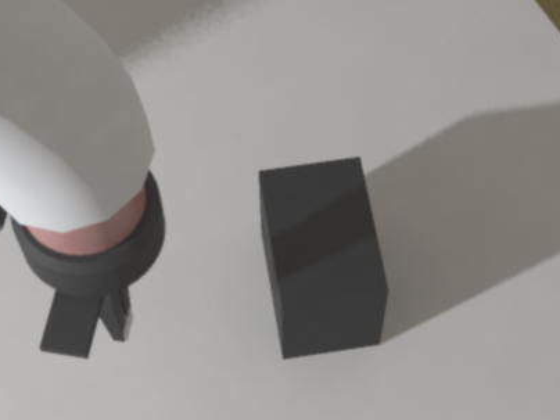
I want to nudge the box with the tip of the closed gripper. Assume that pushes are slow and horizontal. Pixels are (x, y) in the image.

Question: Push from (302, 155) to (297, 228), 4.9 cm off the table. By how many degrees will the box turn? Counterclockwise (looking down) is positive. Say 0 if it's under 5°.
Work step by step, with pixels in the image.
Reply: In the image, it goes mostly down.
The center of mass is at (320, 260).
The push's line passes left of the center of mass.
Pushing down, left of the center of mass, turns it counterclockwise.
Answer: 13
